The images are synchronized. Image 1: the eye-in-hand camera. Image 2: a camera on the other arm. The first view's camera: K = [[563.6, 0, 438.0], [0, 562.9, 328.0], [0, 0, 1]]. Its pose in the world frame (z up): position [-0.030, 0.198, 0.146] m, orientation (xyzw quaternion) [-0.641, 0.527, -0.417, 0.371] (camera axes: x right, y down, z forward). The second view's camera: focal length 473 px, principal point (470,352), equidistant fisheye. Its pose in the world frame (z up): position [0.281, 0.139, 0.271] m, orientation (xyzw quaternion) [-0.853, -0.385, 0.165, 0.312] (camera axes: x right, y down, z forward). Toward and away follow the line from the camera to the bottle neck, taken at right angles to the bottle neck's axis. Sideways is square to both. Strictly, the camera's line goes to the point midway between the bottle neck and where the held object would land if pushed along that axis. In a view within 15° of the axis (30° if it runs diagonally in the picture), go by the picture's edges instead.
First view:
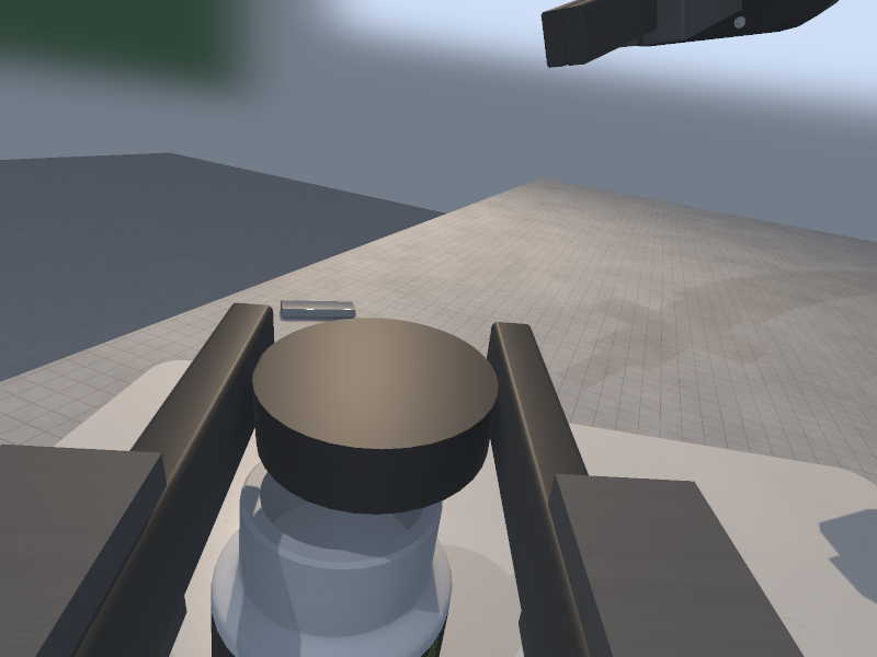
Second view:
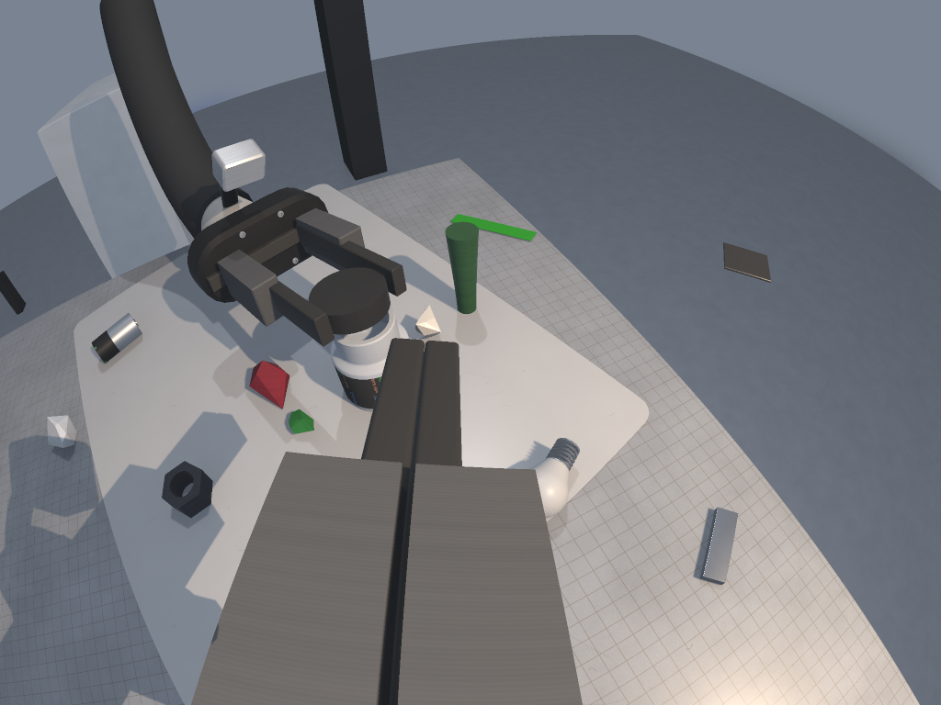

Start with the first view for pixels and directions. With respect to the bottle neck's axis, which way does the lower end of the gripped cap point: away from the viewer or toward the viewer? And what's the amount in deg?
4° away
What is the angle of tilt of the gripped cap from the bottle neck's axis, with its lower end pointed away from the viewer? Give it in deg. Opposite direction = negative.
+4
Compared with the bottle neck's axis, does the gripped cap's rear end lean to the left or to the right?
Left
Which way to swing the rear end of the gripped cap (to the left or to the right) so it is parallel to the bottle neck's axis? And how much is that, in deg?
3° right
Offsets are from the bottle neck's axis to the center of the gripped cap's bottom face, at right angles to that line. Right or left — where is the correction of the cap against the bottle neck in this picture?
Left
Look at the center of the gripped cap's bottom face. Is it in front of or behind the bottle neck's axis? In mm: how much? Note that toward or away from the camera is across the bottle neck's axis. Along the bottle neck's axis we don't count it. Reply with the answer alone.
1.2 mm behind
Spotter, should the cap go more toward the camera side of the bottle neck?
Yes
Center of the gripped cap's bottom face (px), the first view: (375,430)
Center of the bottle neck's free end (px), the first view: (345,488)
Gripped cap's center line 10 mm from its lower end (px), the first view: (377,390)
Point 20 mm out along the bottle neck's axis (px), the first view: (352,410)
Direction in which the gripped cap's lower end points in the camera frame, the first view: [-0.10, 0.89, 0.45]
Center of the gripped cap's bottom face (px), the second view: (352,309)
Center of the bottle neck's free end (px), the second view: (362,320)
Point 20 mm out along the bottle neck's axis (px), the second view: (355,297)
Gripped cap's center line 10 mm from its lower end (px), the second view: (348,296)
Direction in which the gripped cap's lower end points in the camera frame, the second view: [0.07, 0.72, 0.69]
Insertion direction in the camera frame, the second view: [0.04, 0.66, 0.75]
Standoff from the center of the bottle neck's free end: 14.9 mm
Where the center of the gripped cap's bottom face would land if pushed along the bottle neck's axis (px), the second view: (357,325)
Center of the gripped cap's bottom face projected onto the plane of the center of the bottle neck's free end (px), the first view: (368,487)
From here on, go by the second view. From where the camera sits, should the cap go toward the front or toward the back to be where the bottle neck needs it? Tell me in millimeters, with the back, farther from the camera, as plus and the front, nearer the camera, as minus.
+3.5 mm
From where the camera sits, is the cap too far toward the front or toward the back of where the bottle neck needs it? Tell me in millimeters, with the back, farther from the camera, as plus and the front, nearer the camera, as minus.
-3.5 mm
